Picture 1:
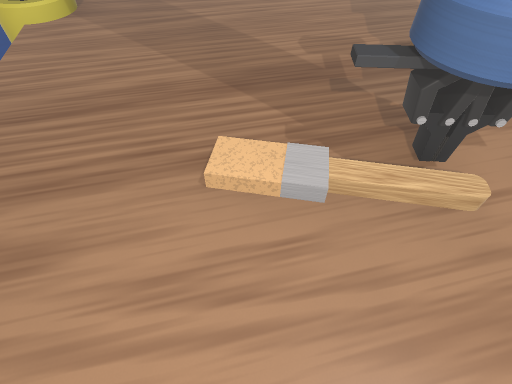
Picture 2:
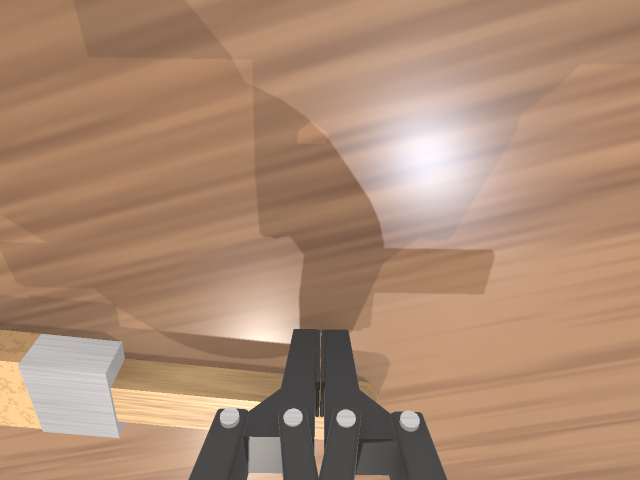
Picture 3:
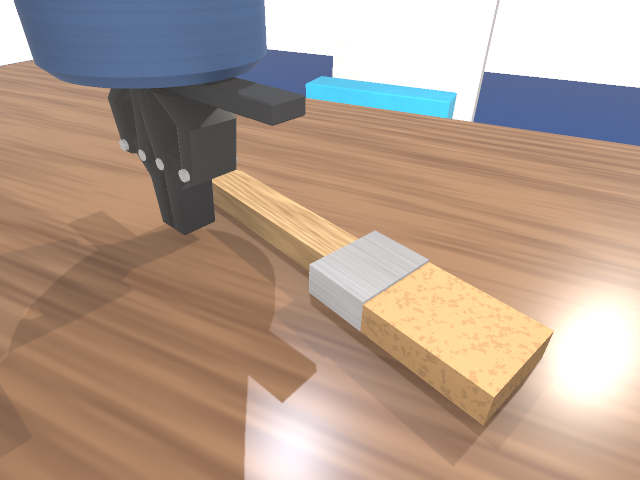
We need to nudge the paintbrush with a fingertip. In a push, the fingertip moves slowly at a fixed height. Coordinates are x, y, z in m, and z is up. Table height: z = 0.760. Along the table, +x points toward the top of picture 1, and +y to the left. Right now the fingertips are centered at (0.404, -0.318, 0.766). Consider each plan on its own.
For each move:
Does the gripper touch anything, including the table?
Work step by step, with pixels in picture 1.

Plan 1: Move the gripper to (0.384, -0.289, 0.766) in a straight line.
Path of the gripper's tip: (428, 153) to (392, 175)
Height above the table: 0.006 m to 0.006 m
After 0.019 m, a finger hits the paintbrush at (403, 166).
Answer: Yes.

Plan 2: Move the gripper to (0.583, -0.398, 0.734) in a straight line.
Path of the gripper's tip: (428, 153) to (426, 68)
Height above the table: 0.006 m to -0.026 m
After 0.039 m, a finger hits the table at (425, 121).
Answer: Yes.
